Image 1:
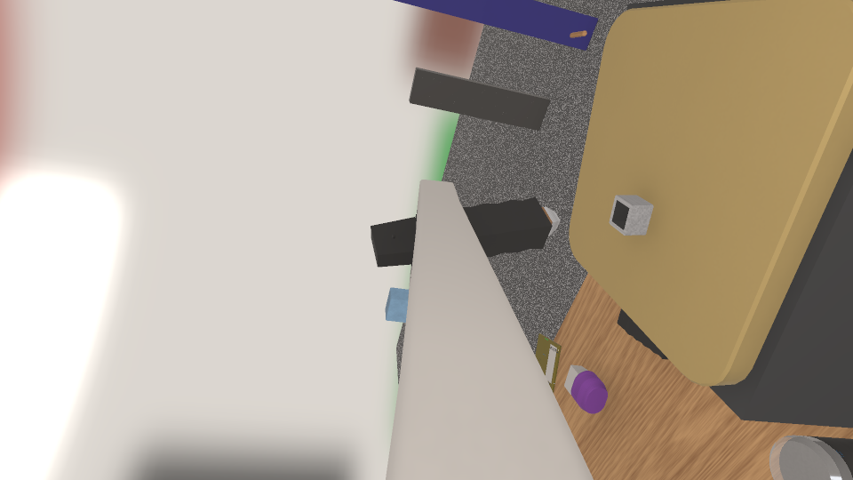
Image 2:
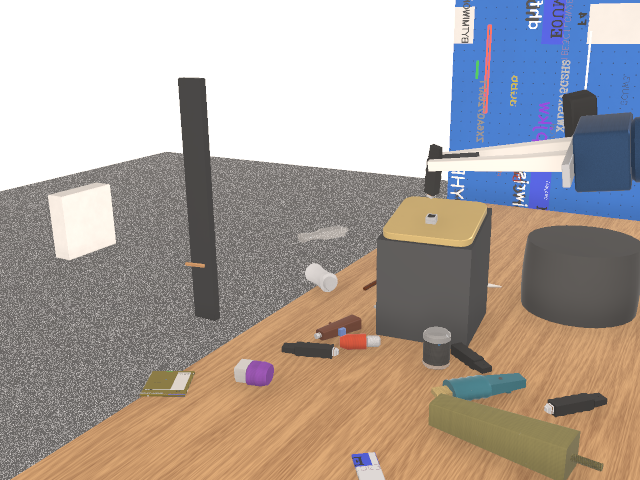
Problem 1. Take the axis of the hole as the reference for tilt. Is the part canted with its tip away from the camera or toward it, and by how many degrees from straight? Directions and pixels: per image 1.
Tip away from the camera, 5°
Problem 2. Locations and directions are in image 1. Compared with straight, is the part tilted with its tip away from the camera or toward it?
It's tilted with its tip away from the camera.
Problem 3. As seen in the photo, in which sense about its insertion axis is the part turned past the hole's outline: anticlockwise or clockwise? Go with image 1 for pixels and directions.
clockwise
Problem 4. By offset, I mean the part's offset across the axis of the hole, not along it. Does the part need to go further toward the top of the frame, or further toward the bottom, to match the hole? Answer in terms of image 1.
Further toward the top
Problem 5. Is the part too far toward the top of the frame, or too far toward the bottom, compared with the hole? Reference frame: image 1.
Too far toward the bottom
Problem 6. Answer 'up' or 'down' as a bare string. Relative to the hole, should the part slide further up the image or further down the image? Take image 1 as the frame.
up
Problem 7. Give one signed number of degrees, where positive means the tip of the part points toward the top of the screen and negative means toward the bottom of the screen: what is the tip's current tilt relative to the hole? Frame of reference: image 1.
7
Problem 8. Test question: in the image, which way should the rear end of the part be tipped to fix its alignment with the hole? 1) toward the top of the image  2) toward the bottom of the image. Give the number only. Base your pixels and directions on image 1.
1
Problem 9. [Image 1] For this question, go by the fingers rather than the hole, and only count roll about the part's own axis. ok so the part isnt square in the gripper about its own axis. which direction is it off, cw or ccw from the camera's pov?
cw
